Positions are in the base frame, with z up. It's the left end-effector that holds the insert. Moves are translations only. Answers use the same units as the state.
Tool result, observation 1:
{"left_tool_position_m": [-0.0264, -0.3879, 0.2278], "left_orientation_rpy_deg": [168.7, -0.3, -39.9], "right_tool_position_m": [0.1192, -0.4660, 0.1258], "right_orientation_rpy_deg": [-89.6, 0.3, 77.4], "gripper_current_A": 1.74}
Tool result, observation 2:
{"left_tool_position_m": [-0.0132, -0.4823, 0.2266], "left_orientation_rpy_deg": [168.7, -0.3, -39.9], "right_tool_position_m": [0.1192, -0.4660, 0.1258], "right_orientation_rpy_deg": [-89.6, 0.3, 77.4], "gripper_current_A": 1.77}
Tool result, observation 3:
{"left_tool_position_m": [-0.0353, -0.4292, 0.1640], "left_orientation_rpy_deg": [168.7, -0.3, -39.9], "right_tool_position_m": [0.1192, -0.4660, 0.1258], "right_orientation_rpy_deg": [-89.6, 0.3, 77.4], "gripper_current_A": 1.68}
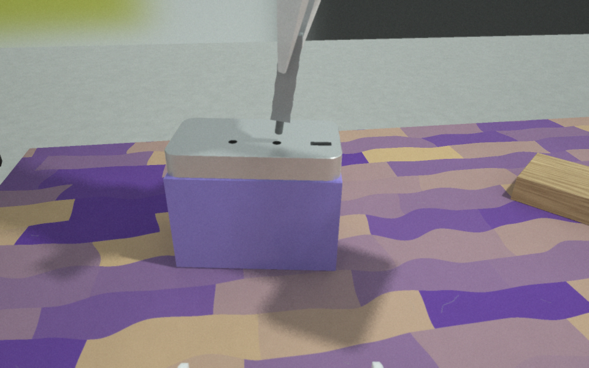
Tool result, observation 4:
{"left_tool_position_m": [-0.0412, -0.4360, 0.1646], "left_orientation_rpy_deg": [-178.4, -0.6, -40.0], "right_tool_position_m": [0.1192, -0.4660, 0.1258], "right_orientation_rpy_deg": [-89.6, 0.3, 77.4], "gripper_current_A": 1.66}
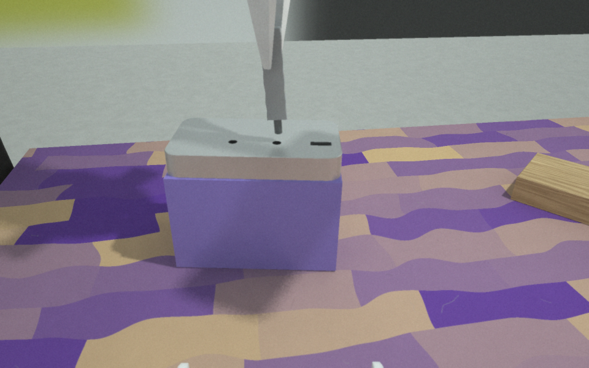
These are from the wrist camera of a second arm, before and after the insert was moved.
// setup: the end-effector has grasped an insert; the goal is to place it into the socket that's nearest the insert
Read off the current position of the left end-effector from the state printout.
[-0.0412, -0.4360, 0.1646]
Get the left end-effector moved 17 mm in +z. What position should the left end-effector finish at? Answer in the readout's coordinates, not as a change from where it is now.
[-0.0412, -0.4360, 0.1816]
